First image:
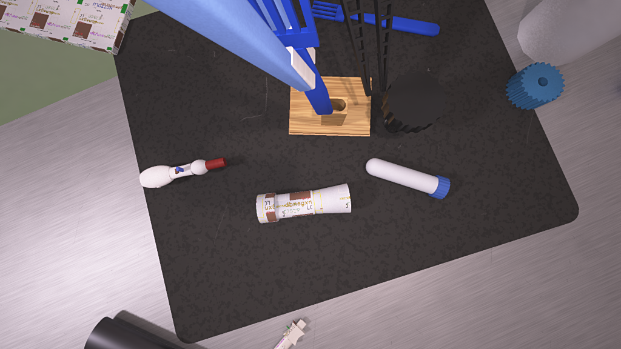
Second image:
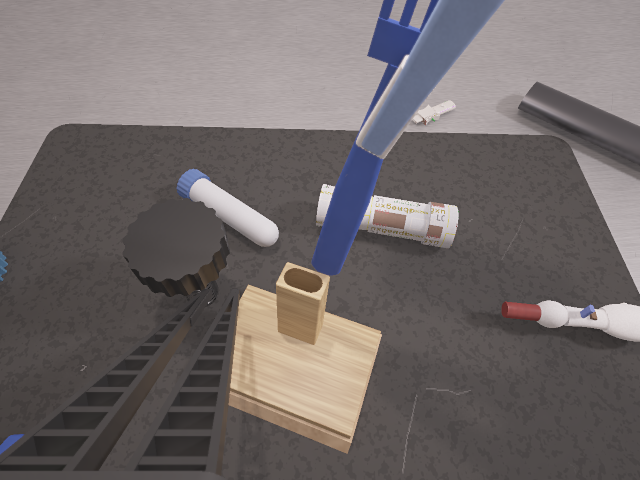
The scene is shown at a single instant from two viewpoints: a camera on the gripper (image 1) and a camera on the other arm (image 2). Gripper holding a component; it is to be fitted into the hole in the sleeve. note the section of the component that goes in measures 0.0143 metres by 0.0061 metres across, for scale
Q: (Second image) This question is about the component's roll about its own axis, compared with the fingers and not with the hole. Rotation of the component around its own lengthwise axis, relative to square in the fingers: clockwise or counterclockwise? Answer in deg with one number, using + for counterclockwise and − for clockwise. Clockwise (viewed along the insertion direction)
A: 0

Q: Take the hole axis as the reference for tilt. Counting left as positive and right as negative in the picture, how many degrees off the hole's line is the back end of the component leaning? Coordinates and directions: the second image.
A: -7°

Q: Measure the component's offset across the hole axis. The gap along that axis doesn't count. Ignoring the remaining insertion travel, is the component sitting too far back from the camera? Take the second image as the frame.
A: Yes.

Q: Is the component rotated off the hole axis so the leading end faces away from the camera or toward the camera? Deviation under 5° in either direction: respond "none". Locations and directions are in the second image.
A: none

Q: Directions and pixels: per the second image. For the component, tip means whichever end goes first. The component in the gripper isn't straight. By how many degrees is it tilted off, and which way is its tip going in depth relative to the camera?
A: 2°, tip away from the camera
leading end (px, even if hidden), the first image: (324, 112)
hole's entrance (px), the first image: (334, 104)
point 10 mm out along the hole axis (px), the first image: (335, 101)
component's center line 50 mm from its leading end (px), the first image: (316, 91)
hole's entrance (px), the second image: (303, 280)
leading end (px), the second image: (324, 270)
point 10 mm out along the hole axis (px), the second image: (303, 268)
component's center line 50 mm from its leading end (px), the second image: (350, 200)
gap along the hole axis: 2.7 mm
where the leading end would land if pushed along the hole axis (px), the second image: (323, 273)
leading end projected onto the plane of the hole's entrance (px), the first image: (324, 113)

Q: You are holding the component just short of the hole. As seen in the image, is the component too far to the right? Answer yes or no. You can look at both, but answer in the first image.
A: No

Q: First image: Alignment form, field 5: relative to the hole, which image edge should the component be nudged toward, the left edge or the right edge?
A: Right edge

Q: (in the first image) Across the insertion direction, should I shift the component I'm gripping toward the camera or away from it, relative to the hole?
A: I should shift it away from the camera.

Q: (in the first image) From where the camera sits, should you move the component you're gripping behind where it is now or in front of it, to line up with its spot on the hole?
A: Behind
